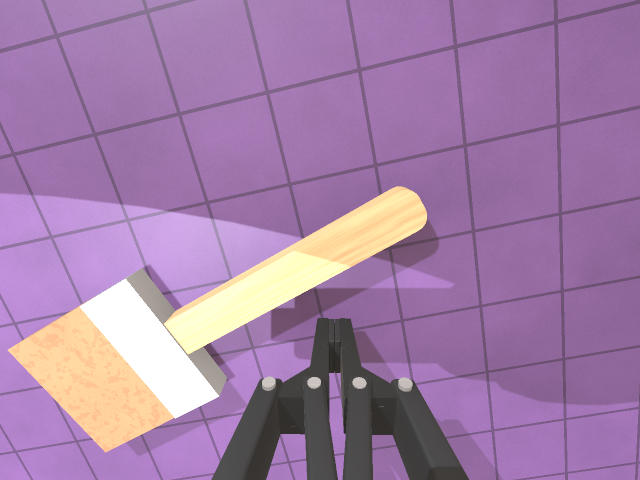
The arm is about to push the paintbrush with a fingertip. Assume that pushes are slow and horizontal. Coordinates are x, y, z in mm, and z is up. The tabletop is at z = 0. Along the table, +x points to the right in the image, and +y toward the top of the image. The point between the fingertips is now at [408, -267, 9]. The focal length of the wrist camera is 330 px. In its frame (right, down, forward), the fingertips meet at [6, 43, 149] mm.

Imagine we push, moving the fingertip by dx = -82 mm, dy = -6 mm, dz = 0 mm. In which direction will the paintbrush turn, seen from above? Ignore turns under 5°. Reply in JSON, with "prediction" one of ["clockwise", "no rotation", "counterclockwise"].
{"prediction": "no rotation"}

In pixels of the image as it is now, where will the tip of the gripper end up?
[157, 343]

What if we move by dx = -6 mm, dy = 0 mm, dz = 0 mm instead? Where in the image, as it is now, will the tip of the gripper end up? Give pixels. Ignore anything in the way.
[321, 333]
